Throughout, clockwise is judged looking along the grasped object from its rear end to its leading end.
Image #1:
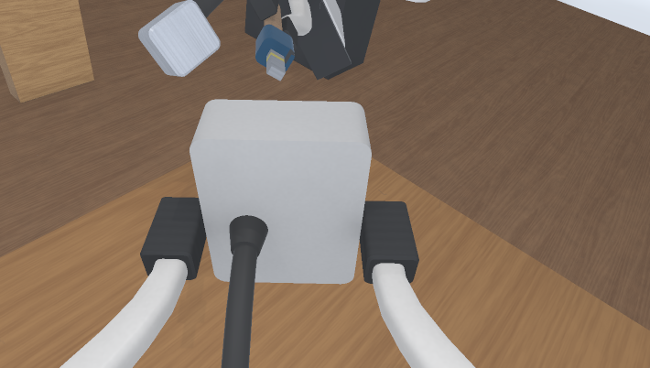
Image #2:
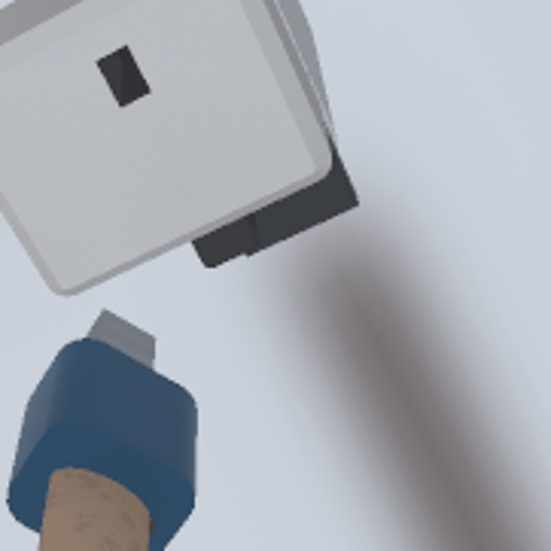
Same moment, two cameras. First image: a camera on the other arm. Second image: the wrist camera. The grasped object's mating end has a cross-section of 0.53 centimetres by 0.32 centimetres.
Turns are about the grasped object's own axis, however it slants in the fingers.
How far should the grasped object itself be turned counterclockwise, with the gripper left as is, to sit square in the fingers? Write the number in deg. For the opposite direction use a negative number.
30.3
